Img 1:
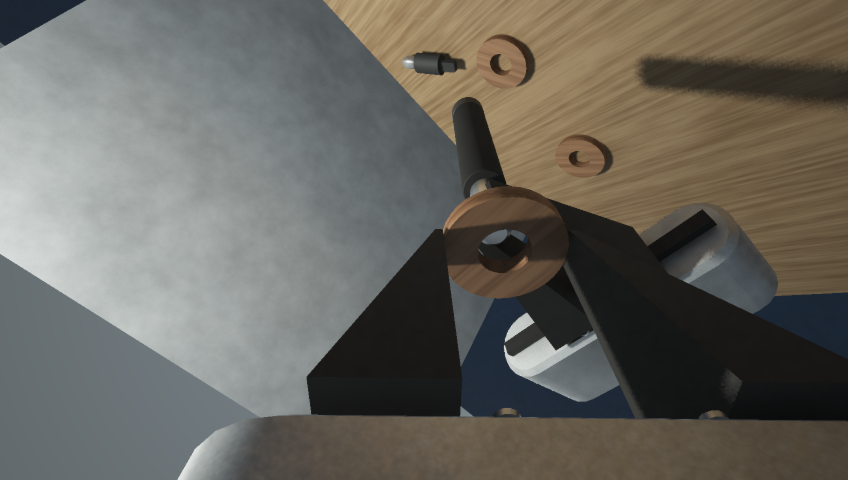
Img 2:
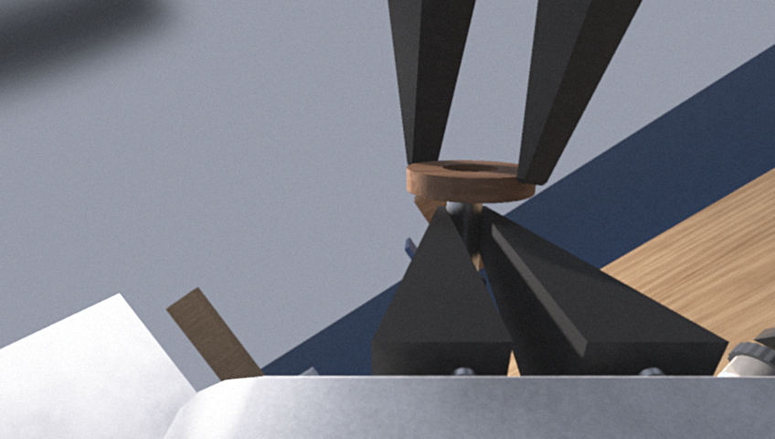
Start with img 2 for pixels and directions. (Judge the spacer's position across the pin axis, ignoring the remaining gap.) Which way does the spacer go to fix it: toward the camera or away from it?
Away from the camera, 3 mm.
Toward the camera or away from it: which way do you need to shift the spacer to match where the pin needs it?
Away
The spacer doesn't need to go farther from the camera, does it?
Yes, it does.
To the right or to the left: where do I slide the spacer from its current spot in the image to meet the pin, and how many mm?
To the left, 1 mm
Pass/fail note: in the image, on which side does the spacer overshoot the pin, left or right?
Right
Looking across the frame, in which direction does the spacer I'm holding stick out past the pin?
To the right.
